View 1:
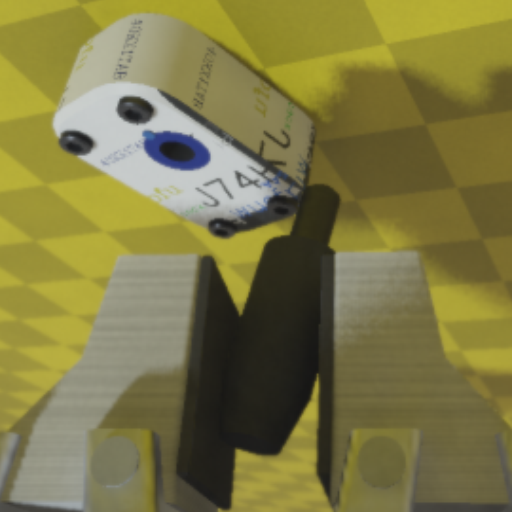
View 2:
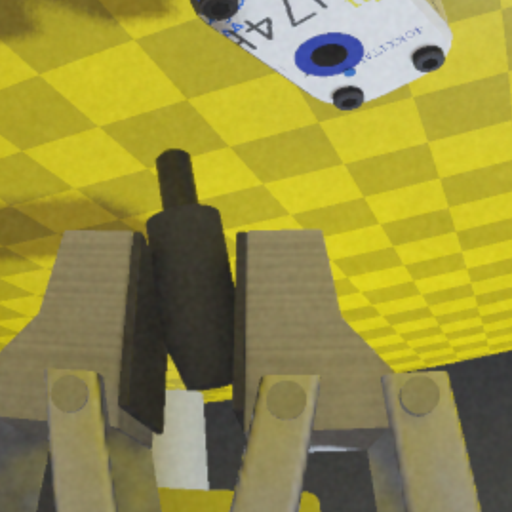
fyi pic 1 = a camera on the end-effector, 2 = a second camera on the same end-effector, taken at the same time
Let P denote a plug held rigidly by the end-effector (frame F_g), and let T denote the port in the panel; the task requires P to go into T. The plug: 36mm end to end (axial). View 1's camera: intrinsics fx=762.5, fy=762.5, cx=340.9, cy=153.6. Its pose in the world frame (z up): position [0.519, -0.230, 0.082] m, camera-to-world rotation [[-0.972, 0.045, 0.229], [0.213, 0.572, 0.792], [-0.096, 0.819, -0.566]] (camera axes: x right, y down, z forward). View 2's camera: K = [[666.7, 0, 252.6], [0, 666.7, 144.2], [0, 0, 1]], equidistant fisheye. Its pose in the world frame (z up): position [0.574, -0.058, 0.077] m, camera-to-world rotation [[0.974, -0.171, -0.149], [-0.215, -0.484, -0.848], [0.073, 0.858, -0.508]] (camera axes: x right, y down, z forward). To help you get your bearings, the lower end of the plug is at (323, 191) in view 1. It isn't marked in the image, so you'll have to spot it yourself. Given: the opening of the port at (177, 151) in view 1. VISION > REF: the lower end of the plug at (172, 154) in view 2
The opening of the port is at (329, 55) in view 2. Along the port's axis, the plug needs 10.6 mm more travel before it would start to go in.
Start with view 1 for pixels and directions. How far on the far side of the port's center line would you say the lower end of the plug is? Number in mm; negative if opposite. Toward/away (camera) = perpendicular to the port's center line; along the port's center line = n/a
-14
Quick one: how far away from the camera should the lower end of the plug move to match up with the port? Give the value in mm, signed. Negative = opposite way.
14
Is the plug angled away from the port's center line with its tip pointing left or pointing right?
Right
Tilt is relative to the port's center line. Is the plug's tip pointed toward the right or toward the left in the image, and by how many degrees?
Toward the right, 7.6°
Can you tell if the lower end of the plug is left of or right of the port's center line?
Right
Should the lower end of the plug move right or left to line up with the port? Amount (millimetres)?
Left, 23 mm
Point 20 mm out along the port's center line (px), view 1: (147, 263)
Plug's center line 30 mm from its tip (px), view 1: (263, 396)
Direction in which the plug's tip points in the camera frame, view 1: [0.22, -0.77, 0.60]
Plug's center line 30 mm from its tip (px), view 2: (205, 346)
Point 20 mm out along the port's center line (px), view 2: (348, 170)
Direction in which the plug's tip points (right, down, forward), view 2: [-0.20, -0.87, 0.45]
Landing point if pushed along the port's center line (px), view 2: (171, 97)
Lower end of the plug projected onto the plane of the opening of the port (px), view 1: (331, 131)
